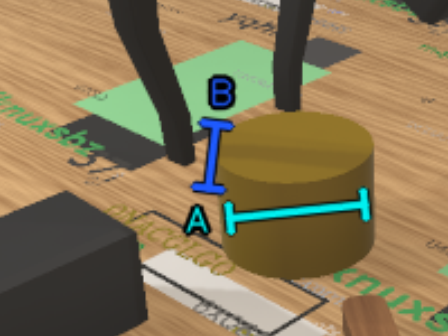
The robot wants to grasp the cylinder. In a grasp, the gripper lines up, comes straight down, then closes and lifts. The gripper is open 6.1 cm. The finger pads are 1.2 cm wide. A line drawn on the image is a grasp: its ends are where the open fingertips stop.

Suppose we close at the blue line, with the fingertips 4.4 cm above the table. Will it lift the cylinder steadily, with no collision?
No.
